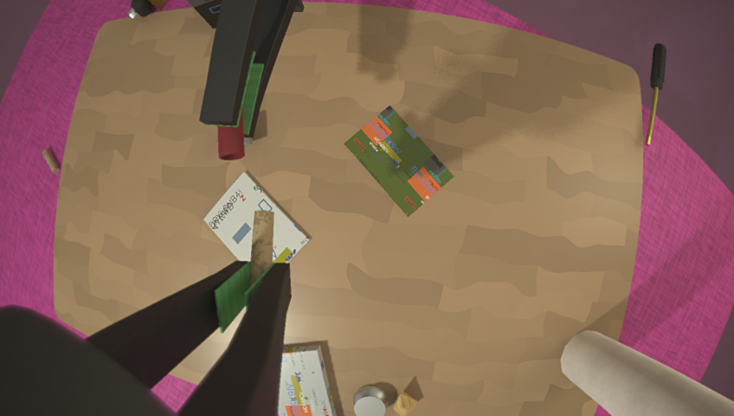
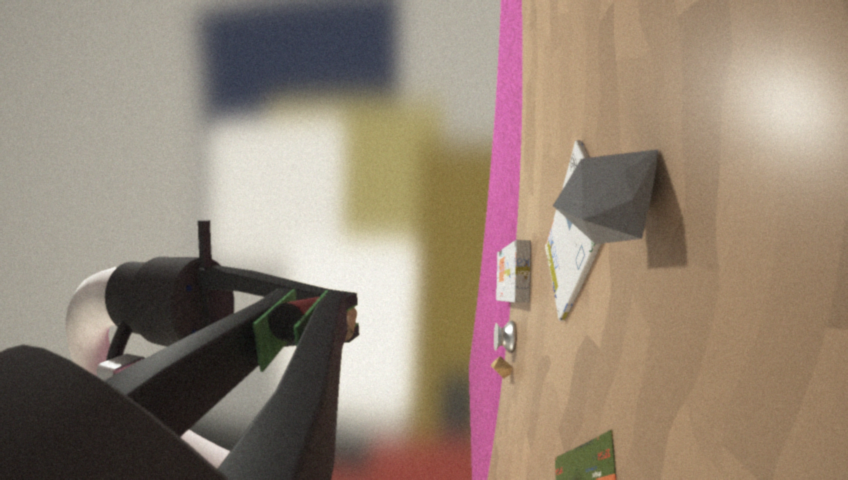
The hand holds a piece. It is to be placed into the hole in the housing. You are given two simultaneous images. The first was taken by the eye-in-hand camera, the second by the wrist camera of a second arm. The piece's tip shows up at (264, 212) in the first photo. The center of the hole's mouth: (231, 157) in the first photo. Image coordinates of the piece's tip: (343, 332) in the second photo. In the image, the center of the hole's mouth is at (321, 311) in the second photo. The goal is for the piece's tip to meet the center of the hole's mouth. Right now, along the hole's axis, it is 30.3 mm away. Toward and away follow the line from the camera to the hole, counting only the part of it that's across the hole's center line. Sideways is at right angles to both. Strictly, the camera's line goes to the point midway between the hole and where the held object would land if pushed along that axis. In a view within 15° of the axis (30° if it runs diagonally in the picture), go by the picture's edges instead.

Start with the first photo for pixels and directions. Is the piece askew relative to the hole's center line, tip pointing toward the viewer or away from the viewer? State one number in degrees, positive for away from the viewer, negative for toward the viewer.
5
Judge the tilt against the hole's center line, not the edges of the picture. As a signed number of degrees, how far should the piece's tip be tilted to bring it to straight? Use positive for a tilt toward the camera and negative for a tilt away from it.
+5°
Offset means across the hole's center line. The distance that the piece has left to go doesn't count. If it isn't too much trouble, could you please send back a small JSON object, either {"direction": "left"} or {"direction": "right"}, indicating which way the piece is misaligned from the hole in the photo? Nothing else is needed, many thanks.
{"direction": "right"}
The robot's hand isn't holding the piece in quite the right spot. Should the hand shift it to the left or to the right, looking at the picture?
It should shift it to the left.
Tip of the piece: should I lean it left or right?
Left.
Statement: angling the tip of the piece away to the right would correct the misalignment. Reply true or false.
false
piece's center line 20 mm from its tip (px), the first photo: (262, 251)
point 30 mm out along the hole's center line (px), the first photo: (236, 214)
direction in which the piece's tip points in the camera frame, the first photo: [0.01, -0.98, 0.20]
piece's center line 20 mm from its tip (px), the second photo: (346, 323)
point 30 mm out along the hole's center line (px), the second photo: (336, 306)
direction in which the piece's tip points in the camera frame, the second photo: [0.13, 0.04, -0.99]
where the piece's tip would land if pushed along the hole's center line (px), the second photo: (330, 340)
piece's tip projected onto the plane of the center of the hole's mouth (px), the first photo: (259, 154)
